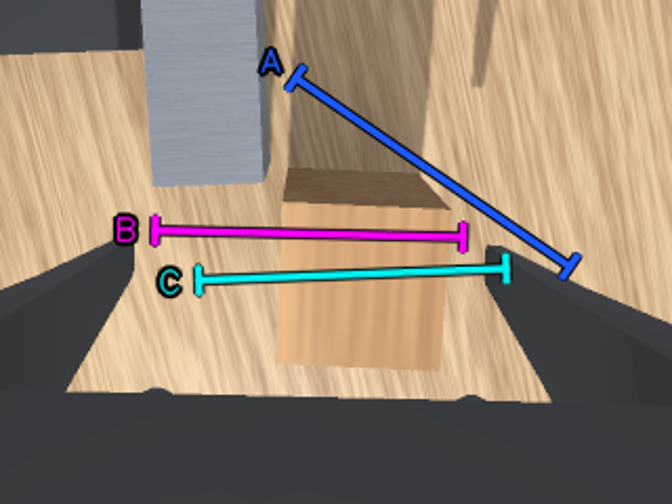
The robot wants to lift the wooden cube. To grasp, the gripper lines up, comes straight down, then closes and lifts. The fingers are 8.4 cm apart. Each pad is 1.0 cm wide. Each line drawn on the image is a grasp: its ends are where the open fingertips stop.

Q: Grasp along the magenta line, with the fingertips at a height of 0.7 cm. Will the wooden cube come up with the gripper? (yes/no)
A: yes
